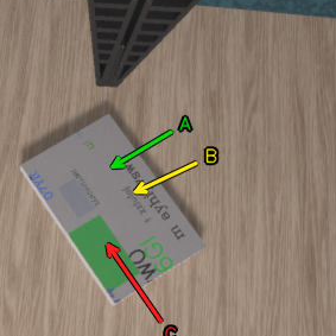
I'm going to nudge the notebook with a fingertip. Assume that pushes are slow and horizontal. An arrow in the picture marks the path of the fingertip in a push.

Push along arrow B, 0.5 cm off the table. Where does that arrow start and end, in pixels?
From (195, 163) to (135, 191)

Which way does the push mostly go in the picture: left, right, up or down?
left

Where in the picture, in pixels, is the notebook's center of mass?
(110, 207)

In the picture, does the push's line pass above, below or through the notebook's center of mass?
Through it

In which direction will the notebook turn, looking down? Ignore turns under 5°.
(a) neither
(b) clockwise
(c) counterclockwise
a
